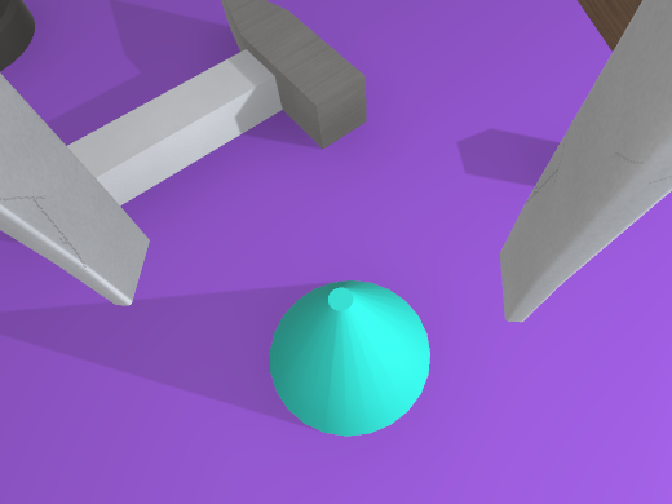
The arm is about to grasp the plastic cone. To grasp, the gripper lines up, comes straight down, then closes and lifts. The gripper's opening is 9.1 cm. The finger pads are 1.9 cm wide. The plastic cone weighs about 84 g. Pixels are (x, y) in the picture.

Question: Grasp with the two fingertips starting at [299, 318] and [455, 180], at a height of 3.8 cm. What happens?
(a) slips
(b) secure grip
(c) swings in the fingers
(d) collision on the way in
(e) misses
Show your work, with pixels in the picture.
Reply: Way in: a finger hits the plastic cone at [312, 327].
Answer: d
